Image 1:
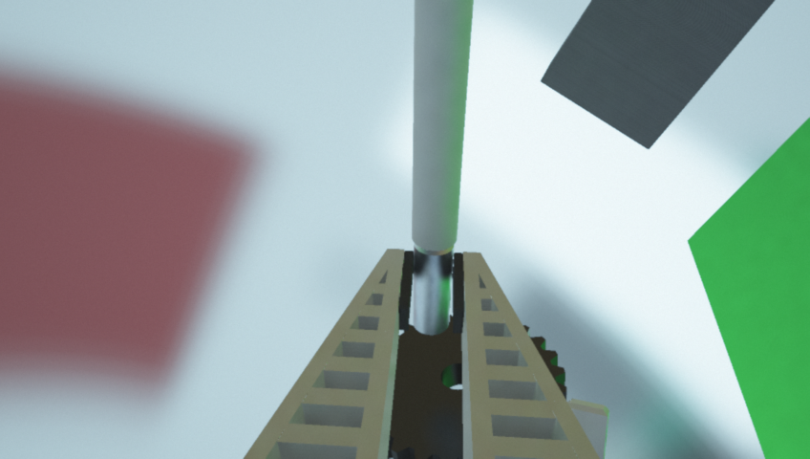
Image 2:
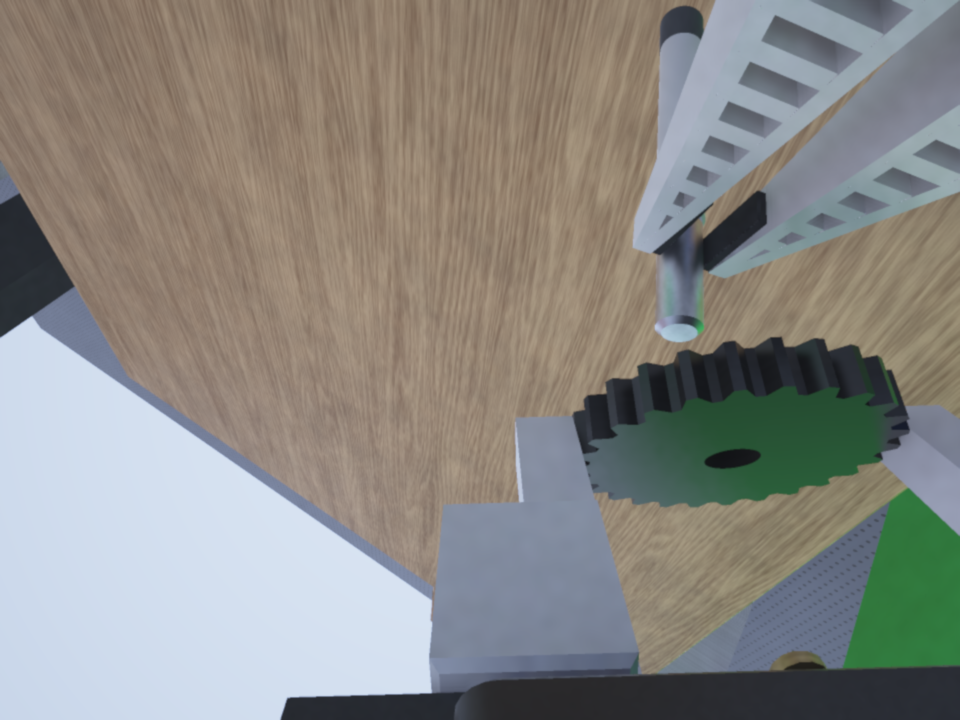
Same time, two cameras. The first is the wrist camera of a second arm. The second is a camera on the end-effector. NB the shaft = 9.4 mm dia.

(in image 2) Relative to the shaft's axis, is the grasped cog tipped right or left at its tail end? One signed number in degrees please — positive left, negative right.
-9.4
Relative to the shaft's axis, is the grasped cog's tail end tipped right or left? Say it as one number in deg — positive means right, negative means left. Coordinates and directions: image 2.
9.4
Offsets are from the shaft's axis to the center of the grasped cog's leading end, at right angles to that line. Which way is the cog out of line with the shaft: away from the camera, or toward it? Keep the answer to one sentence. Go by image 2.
It is out of line away from the camera.
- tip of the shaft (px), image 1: x=430, y=325
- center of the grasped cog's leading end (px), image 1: x=458, y=375
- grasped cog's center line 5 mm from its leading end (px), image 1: x=459, y=389
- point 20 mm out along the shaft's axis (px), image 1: x=428, y=376
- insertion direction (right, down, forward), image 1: [0.00, -0.83, -0.56]
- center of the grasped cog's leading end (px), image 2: x=723, y=416
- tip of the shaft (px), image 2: x=679, y=333
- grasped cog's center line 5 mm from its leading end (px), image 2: x=728, y=441
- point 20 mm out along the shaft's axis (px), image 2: x=678, y=426
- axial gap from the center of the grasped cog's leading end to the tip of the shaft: 1.66 cm
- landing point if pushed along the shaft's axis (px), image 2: x=721, y=339
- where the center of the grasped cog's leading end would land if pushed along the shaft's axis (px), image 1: x=462, y=332
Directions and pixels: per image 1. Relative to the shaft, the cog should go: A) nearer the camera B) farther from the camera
B
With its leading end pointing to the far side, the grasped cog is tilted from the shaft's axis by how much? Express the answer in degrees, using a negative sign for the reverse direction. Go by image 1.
4.5
